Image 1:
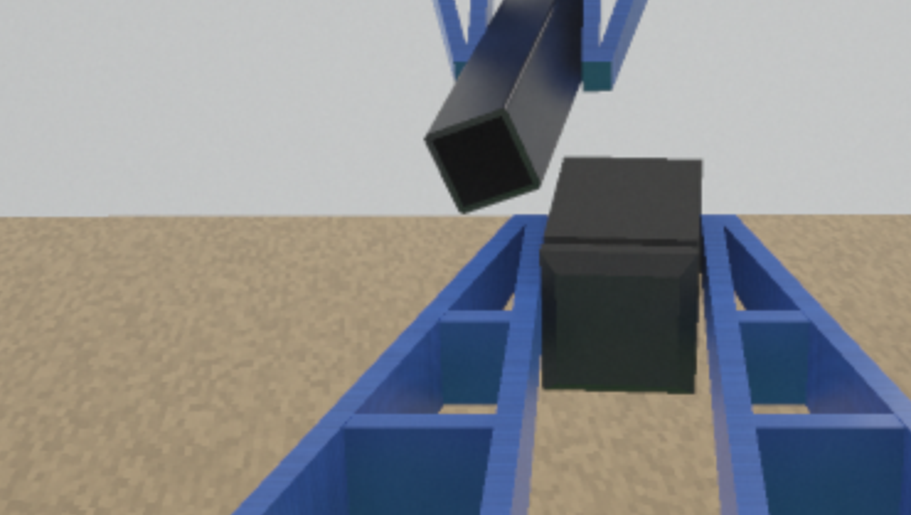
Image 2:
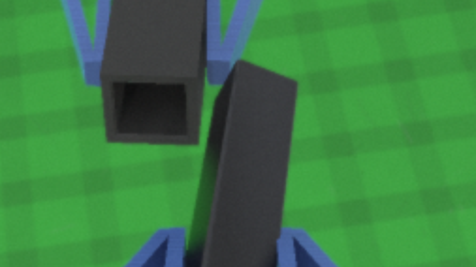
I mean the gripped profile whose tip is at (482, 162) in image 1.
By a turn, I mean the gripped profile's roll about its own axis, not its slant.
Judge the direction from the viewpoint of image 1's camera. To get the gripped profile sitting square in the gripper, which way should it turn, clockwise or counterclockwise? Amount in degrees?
Clockwise, 22.7 degrees

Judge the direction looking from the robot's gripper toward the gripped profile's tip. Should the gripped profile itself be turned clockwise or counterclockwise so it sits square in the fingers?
Counterclockwise

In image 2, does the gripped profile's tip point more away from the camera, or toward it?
Away

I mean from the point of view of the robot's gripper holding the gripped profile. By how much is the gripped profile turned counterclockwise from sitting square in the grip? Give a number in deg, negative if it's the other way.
-22.7

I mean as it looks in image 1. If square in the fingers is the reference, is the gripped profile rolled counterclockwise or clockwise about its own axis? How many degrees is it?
Counterclockwise, 22.7 degrees
